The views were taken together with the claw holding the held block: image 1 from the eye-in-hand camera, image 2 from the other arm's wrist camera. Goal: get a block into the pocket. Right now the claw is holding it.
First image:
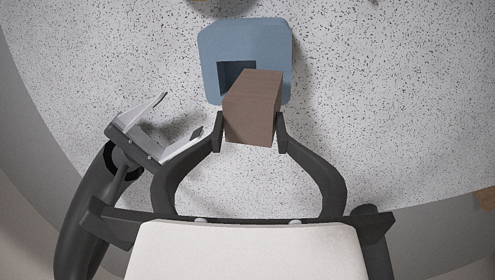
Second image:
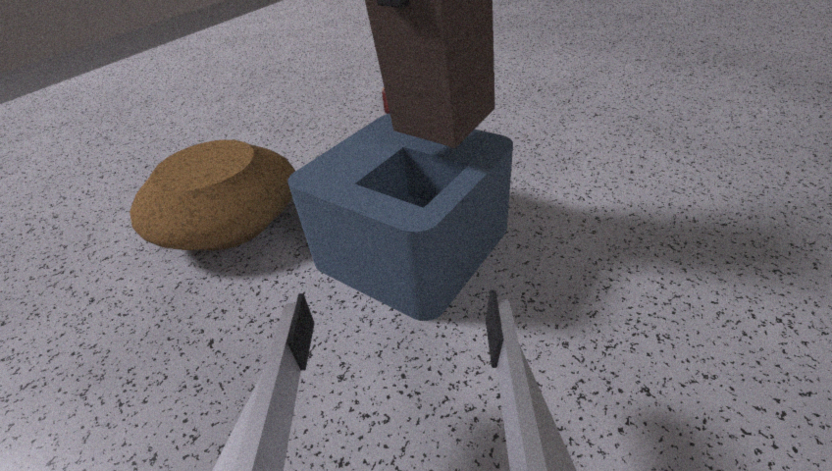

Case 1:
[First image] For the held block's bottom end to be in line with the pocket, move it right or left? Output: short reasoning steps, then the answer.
Leading end at [263, 87], pocket at [237, 79]
Gap along the axis ≈ 15.5 mm
Pushed straight in, it lands at [264, 80]
Its miss has a component of 26.3 px right
Scale that way ≈ 1.06 px/mm
Offset = 26.3 / 1.06 = 24.8 mm
Final answer: left
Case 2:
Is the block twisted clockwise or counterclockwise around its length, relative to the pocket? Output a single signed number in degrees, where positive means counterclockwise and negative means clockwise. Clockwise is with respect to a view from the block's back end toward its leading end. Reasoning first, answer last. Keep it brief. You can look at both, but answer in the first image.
Across its leading end, its midline runs from [244, 85] to [282, 89]
Matched to the pocket, that would run from [244, 86] to [282, 88]
So it's rolled about 2° clockwise
Final answer: -2
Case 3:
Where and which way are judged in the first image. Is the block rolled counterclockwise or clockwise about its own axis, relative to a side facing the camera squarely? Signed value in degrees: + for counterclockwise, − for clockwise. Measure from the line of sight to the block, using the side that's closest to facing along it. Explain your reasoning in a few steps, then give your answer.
Across its leading end, its midline runs from [244, 85] to [282, 89]
Square to the camera, that would run from [245, 80] to [280, 94]
So it's rolled about 19° counterclockwise
Final answer: +19
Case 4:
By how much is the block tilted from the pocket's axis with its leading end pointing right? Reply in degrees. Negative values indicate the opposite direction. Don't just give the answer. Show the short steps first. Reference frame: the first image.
Leading end at [263, 87]
50 mm back along its center line: [251, 116]
If it were straight, that would be at [259, 117]
The difference has a component of 8.5 px left
At about 1.43 px/mm, that's 8.5 / 1.43 = 5.9 mm
Its back end leans asin(5.9 / 50) = 7° that way, so its leading end points right
Final answer: +7
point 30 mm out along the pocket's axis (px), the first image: [232, 92]
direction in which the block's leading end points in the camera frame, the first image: [0.23, -0.60, 0.77]
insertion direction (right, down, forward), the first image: [0.11, -0.61, 0.78]
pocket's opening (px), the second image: [412, 174]
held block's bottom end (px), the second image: [444, 119]
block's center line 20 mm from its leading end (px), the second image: [439, 78]
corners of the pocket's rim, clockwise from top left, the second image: [354, 183], [403, 147], [469, 164], [423, 207]
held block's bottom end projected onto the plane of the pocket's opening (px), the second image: [445, 150]
